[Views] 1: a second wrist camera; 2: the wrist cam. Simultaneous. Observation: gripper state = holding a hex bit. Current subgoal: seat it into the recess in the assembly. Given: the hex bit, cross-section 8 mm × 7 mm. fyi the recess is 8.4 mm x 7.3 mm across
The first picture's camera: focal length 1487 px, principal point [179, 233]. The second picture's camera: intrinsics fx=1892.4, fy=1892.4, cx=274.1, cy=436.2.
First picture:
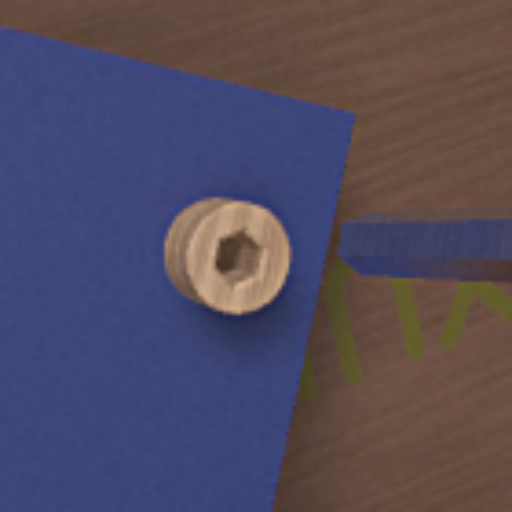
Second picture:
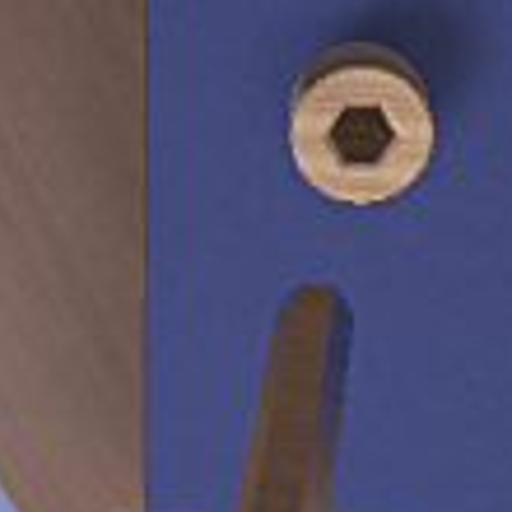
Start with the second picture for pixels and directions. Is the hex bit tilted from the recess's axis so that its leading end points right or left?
Right

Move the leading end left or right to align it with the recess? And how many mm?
Right, 6.9 mm

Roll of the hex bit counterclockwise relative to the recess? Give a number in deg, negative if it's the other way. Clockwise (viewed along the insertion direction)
+1

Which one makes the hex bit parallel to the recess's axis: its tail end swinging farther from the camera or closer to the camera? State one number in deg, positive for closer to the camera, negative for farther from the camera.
+3

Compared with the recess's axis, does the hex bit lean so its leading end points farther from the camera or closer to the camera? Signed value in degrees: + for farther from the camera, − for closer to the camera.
-3

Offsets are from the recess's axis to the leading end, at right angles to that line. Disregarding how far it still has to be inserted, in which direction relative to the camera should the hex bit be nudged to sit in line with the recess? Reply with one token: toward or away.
toward

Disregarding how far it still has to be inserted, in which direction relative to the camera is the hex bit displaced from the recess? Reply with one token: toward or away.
away

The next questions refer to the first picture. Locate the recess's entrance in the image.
[240, 259]

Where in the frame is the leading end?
[363, 243]

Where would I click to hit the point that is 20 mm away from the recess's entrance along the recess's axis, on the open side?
[297, 274]

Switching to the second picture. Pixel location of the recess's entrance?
[362, 135]

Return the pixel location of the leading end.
[315, 312]

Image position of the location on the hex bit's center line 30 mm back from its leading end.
[289, 464]

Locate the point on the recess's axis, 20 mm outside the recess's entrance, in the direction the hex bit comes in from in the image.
[369, 191]

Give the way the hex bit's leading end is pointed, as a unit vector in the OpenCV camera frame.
[0.09, -0.51, 0.86]

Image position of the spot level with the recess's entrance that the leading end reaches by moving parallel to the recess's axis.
[308, 167]

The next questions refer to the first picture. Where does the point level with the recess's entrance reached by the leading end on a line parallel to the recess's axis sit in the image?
[224, 213]

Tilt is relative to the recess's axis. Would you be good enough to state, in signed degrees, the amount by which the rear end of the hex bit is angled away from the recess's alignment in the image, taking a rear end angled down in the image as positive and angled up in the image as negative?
-5°

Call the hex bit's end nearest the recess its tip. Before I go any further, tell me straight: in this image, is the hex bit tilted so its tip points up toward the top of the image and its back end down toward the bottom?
No

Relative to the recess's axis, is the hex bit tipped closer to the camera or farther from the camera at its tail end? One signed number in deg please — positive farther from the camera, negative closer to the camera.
-4
